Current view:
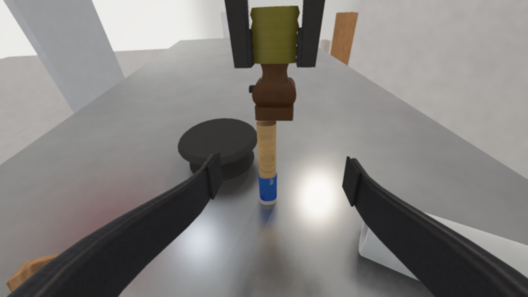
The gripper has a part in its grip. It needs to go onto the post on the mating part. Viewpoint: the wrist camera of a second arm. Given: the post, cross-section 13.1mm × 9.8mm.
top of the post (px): (266, 122)
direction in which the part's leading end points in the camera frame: [0.03, 0.86, 0.50]
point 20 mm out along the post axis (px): (265, 92)
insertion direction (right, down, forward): [0.03, 0.81, 0.59]
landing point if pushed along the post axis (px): (274, 122)
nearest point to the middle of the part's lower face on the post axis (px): (266, 115)
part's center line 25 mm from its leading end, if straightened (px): (274, 75)

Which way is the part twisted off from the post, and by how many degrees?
Clockwise, 9°

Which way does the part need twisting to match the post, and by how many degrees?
Counterclockwise, 9°

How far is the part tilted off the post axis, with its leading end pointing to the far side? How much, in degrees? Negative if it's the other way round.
-6

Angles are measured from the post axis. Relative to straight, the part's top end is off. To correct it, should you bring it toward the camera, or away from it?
toward

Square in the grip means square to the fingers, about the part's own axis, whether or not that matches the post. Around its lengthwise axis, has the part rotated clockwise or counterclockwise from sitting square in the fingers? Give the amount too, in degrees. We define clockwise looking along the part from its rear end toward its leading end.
0°

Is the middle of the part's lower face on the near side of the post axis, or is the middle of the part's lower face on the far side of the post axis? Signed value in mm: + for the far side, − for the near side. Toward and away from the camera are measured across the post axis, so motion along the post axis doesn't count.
0
